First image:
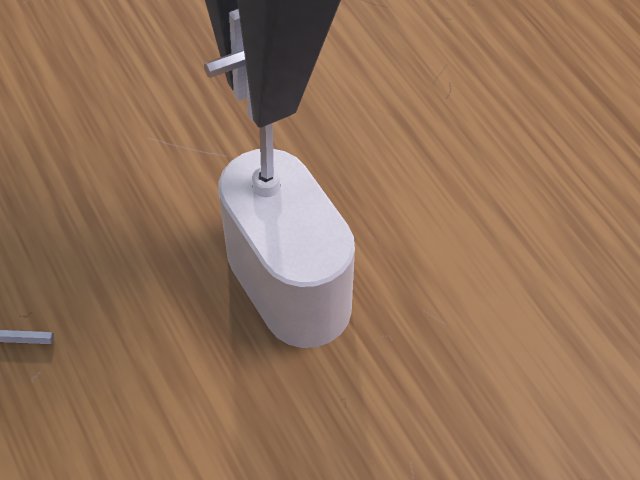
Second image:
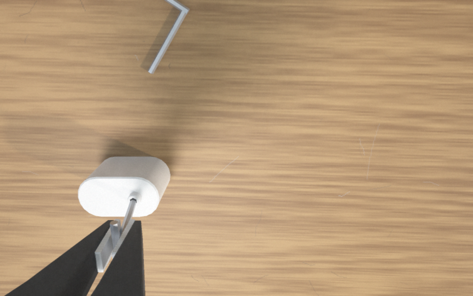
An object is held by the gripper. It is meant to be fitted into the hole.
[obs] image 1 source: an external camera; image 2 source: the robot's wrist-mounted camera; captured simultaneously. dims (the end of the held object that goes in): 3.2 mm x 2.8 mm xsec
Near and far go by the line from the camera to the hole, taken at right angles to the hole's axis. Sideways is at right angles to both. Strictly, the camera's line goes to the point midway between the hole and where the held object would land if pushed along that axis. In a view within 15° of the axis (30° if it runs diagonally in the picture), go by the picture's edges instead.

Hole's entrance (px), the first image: (265, 175)
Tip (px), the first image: (267, 174)
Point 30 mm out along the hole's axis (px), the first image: (259, 86)
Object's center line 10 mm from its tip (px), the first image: (266, 142)
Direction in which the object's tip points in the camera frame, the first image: [-0.02, 0.64, 0.76]
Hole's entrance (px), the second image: (133, 201)
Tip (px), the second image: (133, 202)
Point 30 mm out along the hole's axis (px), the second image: (112, 235)
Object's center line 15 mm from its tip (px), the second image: (127, 220)
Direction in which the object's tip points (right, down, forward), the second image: [-0.07, -0.39, 0.92]
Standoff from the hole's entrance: 0.3 mm
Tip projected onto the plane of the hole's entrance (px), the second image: (133, 202)
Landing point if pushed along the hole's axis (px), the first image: (267, 175)
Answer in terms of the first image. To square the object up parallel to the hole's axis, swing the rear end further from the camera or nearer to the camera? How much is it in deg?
7° nearer
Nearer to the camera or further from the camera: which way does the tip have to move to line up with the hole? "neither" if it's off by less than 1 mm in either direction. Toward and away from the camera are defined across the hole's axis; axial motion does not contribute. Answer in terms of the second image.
neither
